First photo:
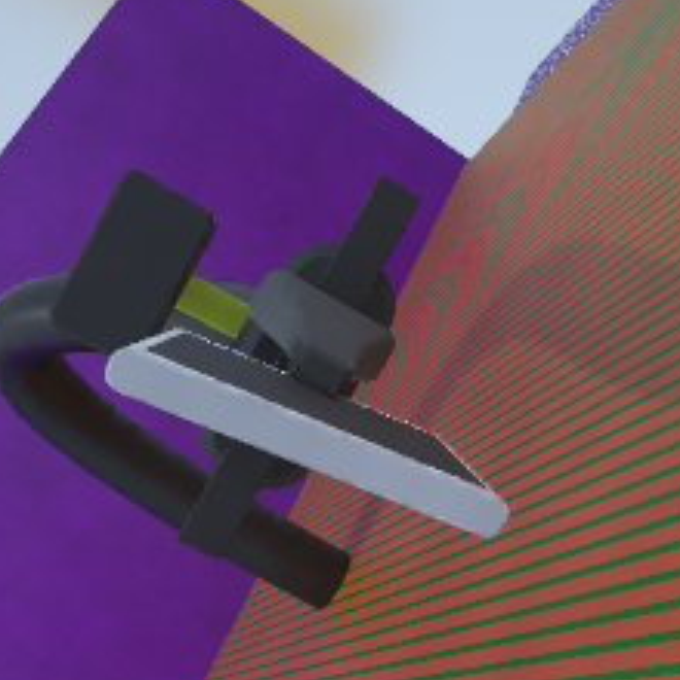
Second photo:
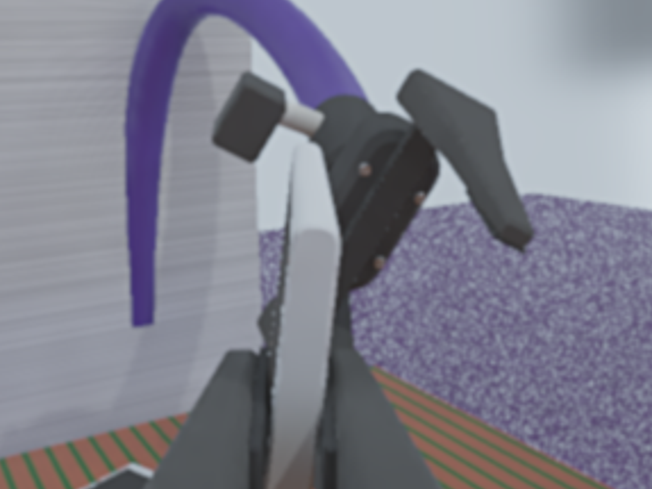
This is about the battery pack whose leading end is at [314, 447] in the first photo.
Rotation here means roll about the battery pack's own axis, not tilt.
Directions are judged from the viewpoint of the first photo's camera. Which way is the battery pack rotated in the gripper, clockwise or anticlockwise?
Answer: Anticlockwise
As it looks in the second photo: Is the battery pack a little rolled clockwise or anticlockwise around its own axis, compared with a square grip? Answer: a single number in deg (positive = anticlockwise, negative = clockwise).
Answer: -6
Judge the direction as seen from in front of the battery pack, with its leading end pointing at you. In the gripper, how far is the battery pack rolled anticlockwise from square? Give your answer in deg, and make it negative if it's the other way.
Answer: 6
